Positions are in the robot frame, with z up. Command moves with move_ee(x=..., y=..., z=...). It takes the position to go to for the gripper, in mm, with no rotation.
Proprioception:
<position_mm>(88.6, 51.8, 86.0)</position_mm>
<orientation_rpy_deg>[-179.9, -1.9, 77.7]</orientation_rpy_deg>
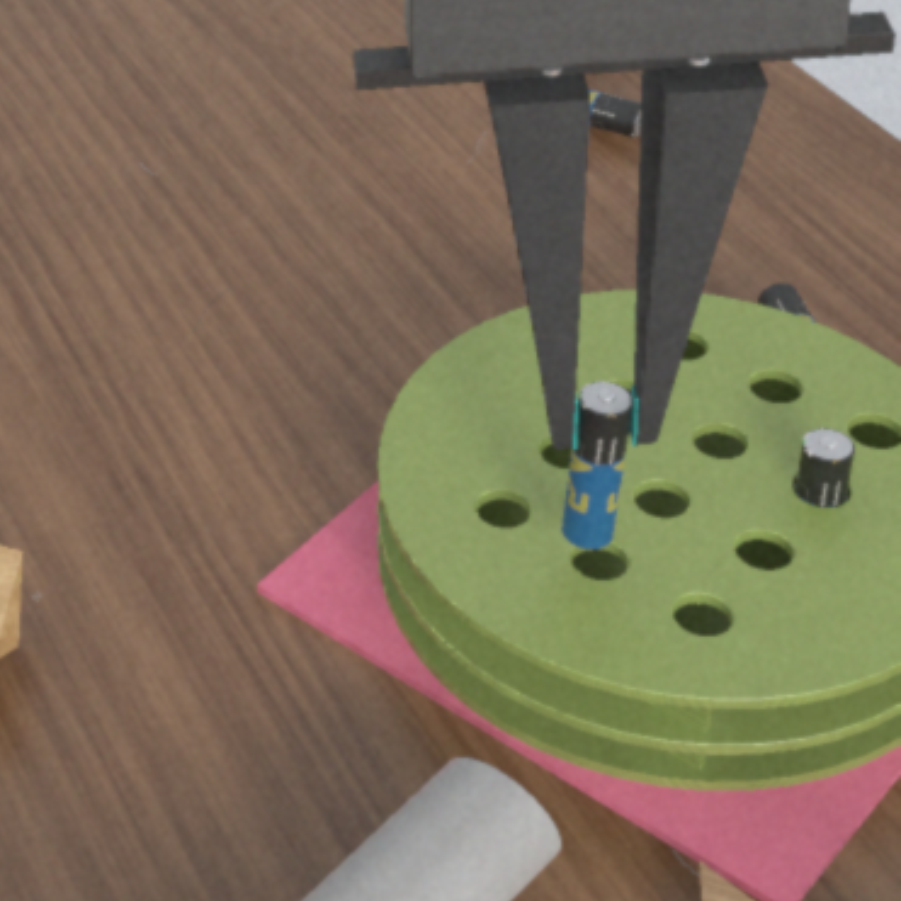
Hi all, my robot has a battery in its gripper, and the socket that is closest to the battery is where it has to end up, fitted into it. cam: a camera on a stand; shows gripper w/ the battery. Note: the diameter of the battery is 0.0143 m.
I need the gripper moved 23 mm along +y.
move_ee(x=88.6, y=74.8, z=86.0)
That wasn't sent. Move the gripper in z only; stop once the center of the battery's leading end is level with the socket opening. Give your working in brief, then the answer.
Now at (88.6, 51.8, 86.0)
Move by (0.0, 0.0, -10.7)
x: 88.6 + 0.0 = 88.6
y: 51.8 + 0.0 = 51.8
z: 86.0 - 10.7 = 75.3
=> move_ee(x=88.6, y=51.8, z=75.3)
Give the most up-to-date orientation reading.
[-179.9, -1.9, 77.7]
